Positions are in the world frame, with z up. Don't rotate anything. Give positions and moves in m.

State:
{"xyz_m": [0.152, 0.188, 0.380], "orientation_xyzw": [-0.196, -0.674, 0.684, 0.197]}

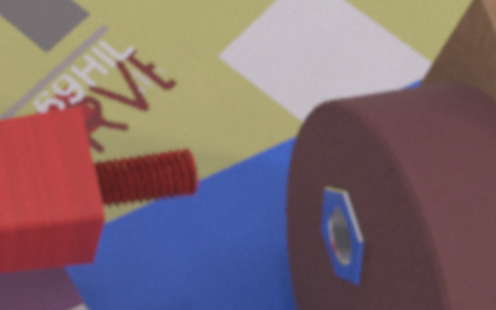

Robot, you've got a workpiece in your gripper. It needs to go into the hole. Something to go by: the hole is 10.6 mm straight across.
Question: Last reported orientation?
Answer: [-0.196, -0.674, 0.684, 0.197]
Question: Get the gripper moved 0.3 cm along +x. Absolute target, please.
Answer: [0.155, 0.188, 0.380]
